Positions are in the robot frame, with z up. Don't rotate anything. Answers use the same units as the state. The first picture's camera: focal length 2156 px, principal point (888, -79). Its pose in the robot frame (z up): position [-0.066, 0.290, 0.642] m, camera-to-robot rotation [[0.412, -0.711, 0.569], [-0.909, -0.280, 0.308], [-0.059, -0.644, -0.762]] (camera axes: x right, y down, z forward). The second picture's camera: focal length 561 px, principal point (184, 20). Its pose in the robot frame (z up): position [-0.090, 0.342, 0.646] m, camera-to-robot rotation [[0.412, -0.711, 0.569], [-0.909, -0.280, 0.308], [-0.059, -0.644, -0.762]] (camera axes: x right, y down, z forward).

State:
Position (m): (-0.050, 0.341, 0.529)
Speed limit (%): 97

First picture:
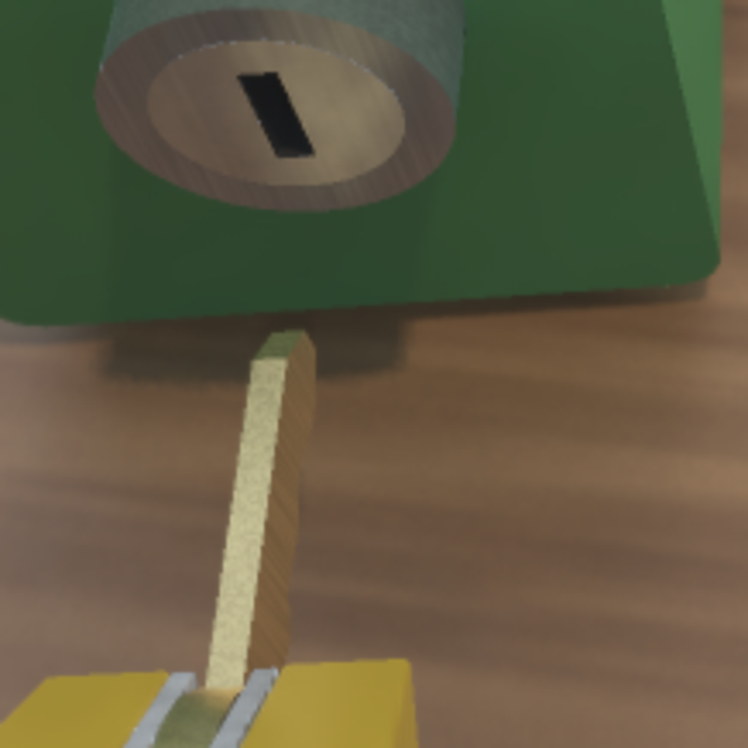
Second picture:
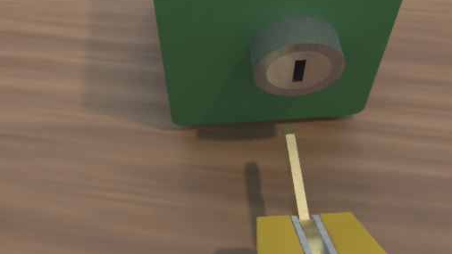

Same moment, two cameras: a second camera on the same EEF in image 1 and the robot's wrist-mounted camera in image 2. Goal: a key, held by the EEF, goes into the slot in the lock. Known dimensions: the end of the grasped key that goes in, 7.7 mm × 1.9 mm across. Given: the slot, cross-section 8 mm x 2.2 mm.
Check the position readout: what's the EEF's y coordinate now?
0.341
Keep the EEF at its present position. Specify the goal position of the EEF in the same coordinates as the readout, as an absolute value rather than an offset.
(-0.050, 0.341, 0.529)
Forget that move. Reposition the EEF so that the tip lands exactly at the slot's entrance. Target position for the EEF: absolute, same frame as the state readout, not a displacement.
(-0.044, 0.341, 0.544)
